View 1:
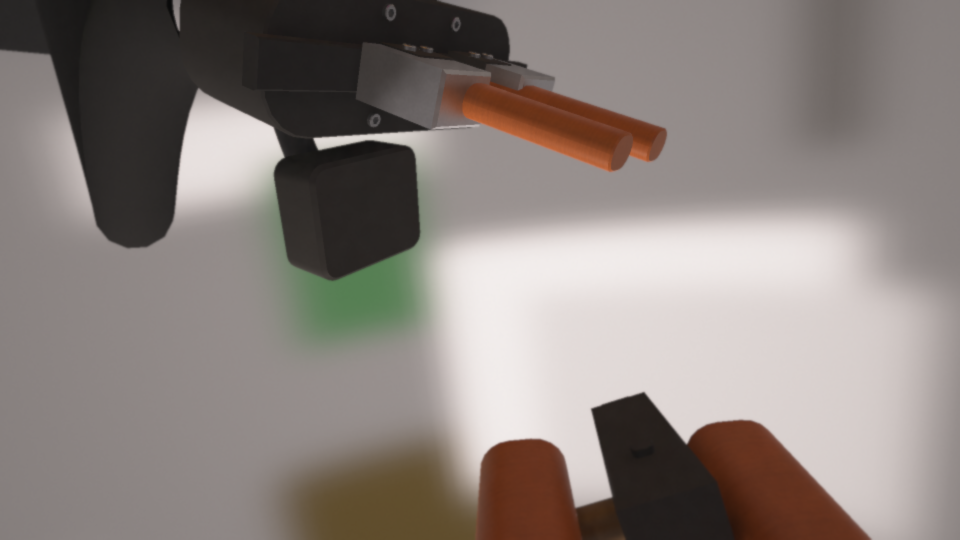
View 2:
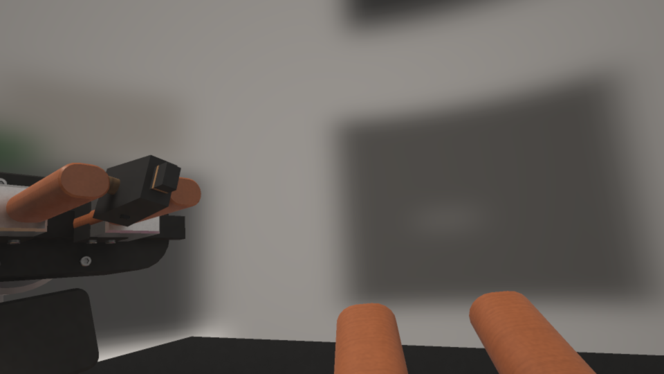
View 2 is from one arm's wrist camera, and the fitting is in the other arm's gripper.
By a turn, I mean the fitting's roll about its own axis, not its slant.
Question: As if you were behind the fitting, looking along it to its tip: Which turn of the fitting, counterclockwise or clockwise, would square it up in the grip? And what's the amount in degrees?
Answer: Clockwise, 13°
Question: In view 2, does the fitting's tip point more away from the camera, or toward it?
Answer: Toward
